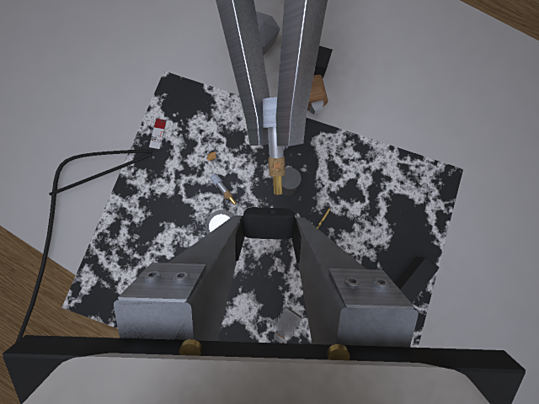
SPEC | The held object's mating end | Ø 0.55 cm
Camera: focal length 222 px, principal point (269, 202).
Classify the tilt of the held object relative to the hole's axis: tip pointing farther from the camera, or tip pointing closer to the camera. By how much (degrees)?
Farther, 1.5°
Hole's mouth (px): (272, 212)
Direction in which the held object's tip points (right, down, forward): [0.06, 0.94, 0.33]
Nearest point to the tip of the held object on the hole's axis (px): (272, 195)
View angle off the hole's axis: 69.5°
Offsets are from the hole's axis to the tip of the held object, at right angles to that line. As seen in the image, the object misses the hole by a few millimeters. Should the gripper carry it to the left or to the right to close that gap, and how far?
To the left, 3 mm
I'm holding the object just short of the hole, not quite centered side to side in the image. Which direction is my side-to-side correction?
Leftward.
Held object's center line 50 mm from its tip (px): (274, 111)
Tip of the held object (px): (278, 193)
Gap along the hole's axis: 11 mm
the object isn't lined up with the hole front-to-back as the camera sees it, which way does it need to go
forward, toward the camera
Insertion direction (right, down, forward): [-0.03, 0.95, 0.31]
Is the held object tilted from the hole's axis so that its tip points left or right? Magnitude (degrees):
Right, 4.9°
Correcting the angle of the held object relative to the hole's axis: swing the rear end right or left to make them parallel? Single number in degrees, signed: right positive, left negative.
4.9
